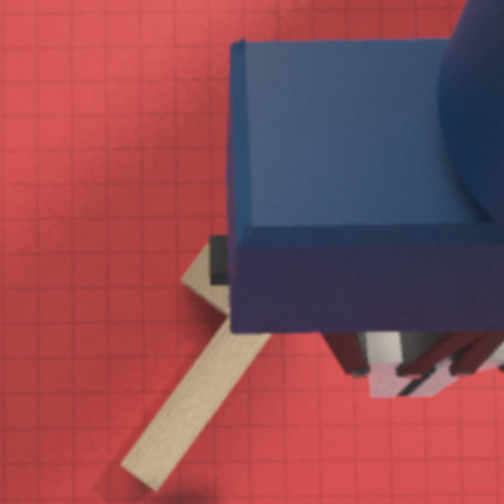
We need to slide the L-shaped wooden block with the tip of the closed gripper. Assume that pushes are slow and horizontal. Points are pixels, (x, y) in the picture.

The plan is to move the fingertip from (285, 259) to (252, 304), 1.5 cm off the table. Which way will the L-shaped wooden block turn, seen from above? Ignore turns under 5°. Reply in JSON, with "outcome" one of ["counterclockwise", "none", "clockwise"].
{"outcome": "none"}
